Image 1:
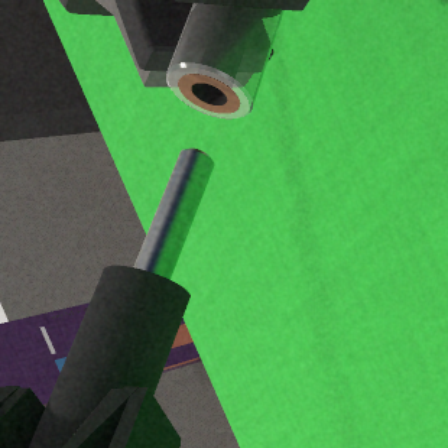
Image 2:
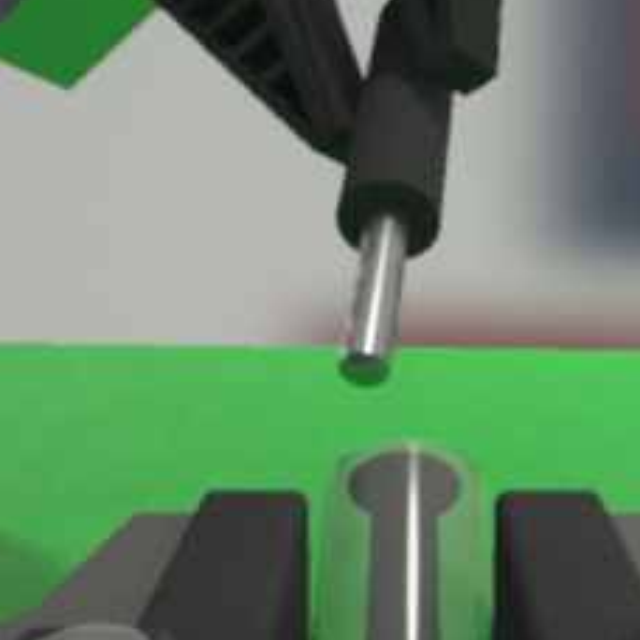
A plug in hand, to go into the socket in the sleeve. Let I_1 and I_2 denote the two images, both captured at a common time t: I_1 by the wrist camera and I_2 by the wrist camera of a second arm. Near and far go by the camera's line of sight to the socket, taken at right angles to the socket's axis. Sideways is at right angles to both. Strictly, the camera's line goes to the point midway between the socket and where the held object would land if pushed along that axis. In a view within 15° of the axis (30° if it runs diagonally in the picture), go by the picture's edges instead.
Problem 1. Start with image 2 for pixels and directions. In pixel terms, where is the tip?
(363, 375)
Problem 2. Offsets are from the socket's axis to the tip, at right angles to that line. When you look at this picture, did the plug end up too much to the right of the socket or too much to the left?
left
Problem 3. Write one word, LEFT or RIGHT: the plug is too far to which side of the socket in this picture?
LEFT
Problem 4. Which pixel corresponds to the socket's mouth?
(404, 488)
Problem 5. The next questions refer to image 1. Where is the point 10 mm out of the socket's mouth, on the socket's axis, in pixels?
(187, 156)
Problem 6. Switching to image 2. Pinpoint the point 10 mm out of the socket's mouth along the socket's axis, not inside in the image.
(406, 378)
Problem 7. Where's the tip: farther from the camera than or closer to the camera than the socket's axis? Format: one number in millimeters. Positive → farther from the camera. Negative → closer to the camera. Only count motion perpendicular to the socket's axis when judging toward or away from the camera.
0.9
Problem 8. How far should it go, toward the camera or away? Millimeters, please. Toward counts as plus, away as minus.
+0.9 mm
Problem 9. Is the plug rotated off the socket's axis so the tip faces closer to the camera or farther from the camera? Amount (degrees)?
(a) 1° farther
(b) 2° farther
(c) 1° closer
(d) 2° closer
b
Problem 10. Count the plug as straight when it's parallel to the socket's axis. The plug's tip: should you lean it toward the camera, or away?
toward
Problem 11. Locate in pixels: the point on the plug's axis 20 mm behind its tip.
(390, 207)
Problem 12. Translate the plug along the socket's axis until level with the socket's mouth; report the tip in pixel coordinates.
(357, 495)
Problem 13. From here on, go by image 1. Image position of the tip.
(199, 154)
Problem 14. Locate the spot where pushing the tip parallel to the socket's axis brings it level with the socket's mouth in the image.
(223, 85)
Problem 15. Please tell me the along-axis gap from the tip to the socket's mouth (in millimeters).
11.0
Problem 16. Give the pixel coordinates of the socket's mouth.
(209, 94)
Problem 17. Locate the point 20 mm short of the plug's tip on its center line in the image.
(141, 299)
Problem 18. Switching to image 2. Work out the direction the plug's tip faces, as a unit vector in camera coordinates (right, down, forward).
[-0.09, 0.66, -0.75]
